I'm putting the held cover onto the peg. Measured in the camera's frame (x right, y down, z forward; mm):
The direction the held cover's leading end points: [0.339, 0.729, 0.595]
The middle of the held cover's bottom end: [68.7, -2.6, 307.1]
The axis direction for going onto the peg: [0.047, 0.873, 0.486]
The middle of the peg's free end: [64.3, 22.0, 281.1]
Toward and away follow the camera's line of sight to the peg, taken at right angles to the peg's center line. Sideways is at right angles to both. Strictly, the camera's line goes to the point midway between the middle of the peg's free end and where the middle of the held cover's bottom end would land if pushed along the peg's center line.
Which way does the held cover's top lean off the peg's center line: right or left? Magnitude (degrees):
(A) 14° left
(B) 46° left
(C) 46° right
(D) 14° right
A
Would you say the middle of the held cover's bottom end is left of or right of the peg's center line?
Left
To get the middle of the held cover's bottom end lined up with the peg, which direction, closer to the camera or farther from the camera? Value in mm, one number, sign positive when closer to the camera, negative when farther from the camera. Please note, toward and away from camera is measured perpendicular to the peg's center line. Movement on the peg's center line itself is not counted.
35
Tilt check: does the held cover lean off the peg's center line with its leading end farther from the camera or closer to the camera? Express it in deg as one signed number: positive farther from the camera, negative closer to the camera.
14
